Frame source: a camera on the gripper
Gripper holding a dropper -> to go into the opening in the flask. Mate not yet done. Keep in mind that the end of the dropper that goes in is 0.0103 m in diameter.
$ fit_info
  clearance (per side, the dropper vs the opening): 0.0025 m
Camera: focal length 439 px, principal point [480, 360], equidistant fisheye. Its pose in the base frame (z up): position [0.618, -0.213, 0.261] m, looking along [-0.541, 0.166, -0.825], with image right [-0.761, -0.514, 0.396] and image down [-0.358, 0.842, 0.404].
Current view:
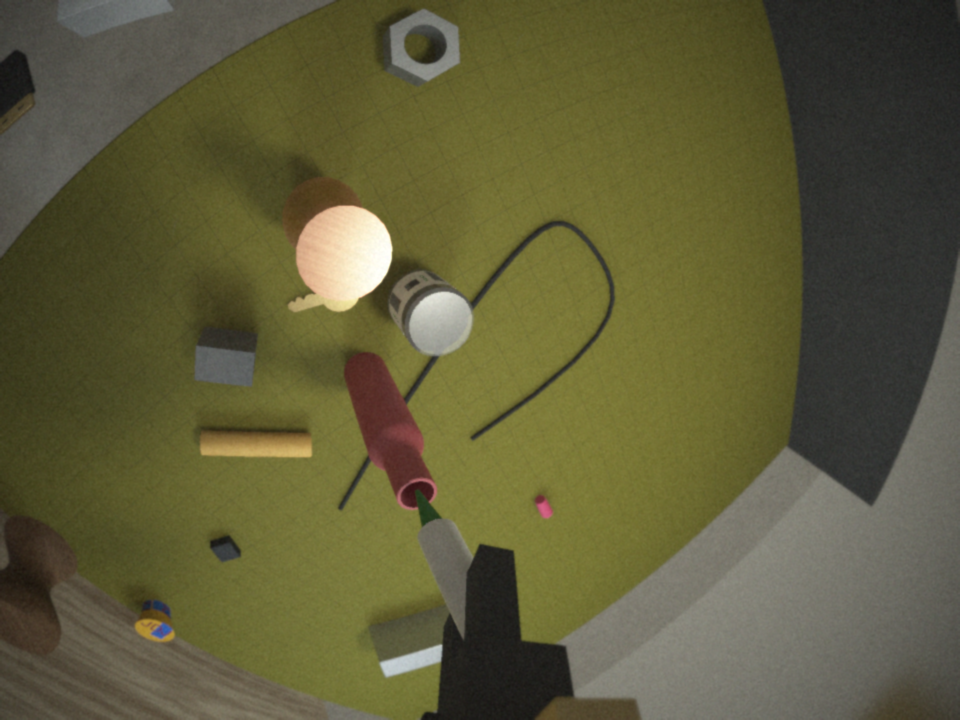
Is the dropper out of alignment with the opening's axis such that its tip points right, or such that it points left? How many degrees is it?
0°

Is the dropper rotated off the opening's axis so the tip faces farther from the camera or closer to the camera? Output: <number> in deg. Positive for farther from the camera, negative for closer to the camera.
0

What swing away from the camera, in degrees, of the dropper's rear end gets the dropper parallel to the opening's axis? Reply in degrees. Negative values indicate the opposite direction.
0

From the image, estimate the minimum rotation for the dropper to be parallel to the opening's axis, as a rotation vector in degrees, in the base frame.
[0, 0, 0]

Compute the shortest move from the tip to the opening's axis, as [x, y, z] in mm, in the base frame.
[-4.6, 5.1, 0.0]

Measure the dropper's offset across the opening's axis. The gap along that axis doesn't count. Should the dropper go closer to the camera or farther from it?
Farther

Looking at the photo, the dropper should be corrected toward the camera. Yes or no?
No

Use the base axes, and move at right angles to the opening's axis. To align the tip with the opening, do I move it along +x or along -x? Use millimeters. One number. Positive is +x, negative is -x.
-4.6

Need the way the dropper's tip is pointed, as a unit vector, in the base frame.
[0.00, 0.00, -1.00]

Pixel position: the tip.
[417, 491]

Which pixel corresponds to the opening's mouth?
[417, 494]

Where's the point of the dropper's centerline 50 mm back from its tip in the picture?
[462, 584]

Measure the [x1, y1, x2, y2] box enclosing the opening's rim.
[400, 481, 434, 507]

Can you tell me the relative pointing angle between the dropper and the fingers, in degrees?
24°

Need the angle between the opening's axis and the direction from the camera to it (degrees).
45°

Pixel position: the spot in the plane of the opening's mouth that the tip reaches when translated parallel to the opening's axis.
[413, 483]

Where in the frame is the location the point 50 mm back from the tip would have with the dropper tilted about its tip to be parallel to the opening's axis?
[462, 584]

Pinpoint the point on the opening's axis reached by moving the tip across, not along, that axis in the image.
[421, 502]
